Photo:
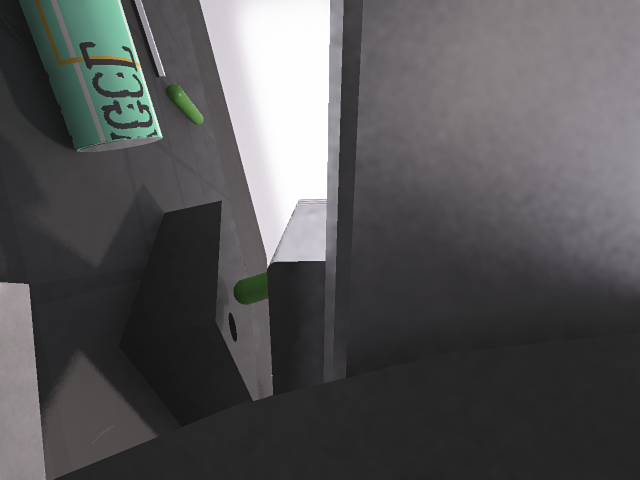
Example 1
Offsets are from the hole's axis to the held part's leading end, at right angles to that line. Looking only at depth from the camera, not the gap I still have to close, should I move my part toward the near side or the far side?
Toward the near side.
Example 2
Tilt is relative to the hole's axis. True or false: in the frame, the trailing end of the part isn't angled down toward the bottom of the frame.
True
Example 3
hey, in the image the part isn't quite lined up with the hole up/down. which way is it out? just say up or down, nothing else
up
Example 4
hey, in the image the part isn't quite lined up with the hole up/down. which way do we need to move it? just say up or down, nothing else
down
